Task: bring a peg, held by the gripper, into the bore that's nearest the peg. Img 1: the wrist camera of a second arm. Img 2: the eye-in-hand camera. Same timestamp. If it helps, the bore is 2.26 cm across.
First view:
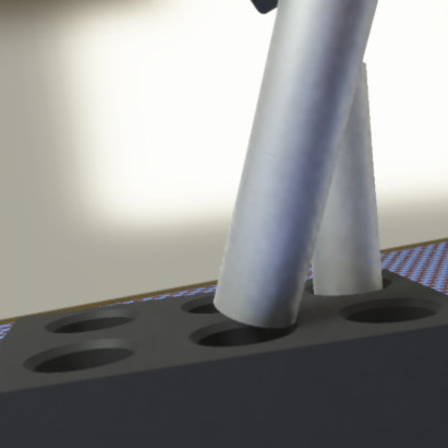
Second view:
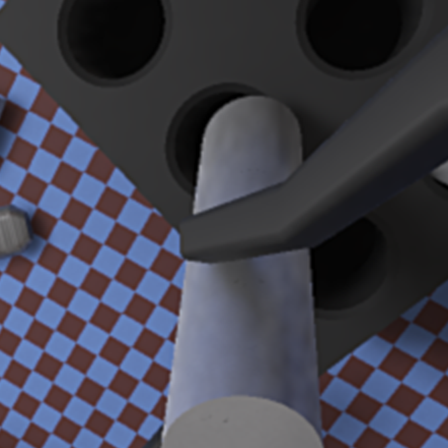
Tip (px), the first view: x=255, y=309
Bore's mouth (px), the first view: x=243, y=331
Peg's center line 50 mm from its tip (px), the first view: x=304, y=102
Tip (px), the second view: x=251, y=142
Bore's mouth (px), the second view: x=224, y=144
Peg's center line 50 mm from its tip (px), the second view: x=247, y=251
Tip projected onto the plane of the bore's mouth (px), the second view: x=251, y=141
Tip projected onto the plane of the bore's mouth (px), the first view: x=256, y=324
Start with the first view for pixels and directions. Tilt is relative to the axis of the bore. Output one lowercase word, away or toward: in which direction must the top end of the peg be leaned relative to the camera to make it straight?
away
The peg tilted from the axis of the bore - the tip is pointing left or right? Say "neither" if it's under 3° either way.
Left
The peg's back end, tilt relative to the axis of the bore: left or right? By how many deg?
Right, 18°
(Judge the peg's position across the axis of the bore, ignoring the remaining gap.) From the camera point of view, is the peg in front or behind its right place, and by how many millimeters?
Behind, 5 mm
